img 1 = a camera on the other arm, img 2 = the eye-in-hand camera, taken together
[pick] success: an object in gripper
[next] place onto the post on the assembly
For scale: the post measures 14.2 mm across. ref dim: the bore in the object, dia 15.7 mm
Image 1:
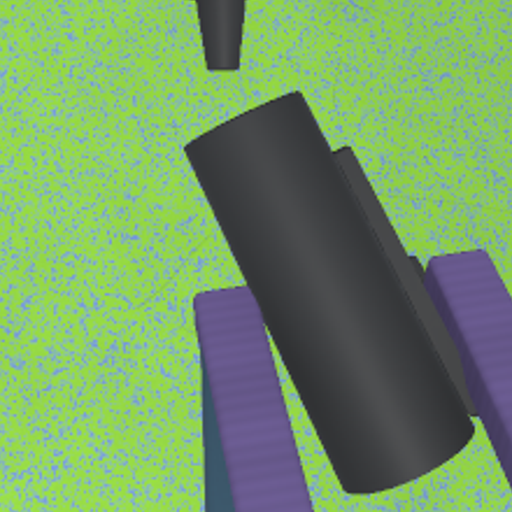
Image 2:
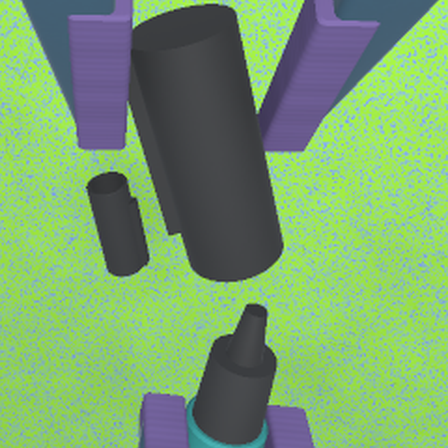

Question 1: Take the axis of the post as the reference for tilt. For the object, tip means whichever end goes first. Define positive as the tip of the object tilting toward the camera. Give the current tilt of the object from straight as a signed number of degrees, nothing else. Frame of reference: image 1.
-2
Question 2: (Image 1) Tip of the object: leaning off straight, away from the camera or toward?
Away
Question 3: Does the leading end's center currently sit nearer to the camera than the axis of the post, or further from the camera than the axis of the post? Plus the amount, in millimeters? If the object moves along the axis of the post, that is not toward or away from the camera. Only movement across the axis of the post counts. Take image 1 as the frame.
10.6 mm further
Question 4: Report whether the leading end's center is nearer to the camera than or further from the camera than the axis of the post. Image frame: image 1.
further
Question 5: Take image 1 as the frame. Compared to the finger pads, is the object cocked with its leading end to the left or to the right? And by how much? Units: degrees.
17 deg left
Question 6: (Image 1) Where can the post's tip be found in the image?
x=222, y=69
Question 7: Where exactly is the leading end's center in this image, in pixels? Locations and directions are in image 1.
x=241, y=119
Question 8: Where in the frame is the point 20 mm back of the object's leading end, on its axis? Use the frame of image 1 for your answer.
x=308, y=254
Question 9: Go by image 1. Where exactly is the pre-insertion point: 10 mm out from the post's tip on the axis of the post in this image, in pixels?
x=225, y=146
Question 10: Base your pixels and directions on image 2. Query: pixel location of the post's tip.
x=256, y=310
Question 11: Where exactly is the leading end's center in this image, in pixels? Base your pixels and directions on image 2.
x=235, y=251
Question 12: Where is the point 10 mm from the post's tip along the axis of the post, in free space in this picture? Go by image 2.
x=269, y=264
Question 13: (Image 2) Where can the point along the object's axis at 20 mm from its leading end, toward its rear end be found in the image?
x=214, y=164
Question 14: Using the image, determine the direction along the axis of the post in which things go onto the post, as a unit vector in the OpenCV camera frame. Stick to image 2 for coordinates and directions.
[-0.16, 0.90, 0.40]
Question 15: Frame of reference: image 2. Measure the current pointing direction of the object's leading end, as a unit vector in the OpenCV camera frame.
[0.25, 0.84, 0.49]
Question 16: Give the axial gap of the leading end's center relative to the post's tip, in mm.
6.0
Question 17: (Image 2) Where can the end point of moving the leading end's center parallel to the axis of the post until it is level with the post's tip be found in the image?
x=229, y=277
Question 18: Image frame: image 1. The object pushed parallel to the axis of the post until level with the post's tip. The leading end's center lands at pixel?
x=240, y=77
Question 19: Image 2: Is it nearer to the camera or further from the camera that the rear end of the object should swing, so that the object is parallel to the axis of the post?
further
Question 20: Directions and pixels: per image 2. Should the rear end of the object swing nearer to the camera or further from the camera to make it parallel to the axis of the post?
further
